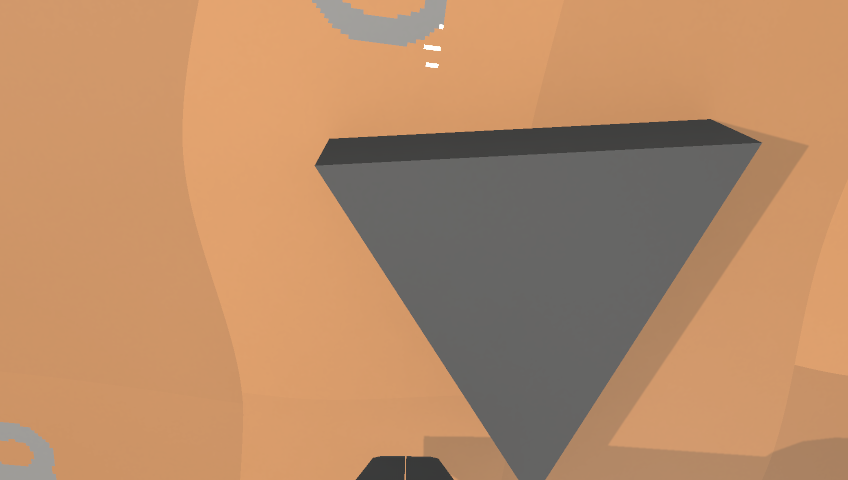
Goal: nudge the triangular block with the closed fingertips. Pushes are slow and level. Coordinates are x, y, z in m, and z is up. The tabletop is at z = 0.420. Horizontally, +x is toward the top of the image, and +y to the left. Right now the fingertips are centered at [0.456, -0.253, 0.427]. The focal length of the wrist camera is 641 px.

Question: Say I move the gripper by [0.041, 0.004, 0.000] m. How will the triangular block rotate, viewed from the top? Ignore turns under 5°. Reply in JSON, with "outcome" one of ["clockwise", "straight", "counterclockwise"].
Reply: {"outcome": "clockwise"}

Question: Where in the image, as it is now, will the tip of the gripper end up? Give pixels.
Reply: [374, 228]

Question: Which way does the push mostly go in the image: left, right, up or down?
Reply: up

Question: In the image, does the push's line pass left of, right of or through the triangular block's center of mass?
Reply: Left of it
